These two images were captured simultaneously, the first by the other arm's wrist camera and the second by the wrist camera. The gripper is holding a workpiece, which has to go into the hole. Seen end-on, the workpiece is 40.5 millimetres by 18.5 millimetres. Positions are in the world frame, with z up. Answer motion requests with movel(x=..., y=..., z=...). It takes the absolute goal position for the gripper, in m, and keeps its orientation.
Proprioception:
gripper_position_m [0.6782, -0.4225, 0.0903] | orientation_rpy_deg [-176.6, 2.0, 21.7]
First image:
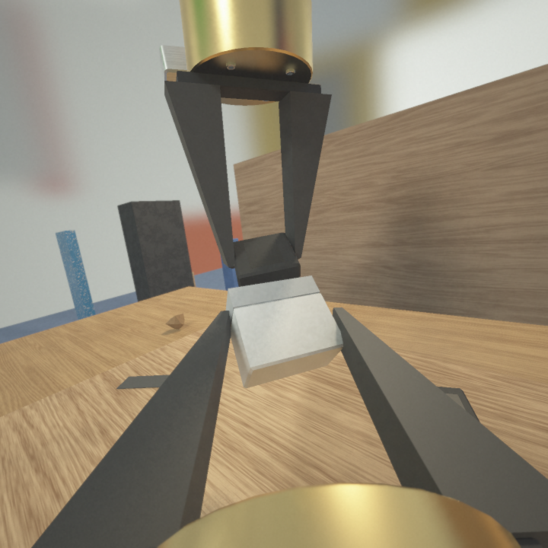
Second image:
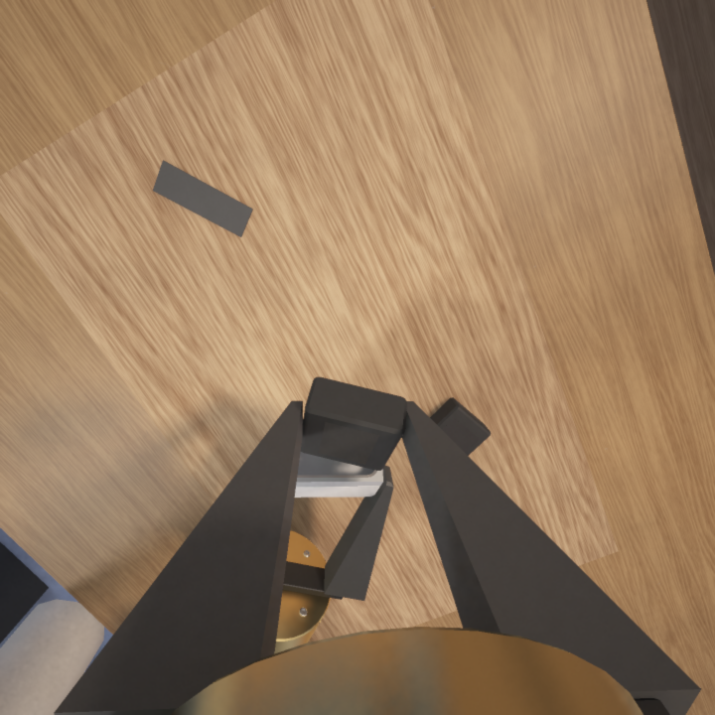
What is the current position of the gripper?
[0.6782, -0.4225, 0.0903]
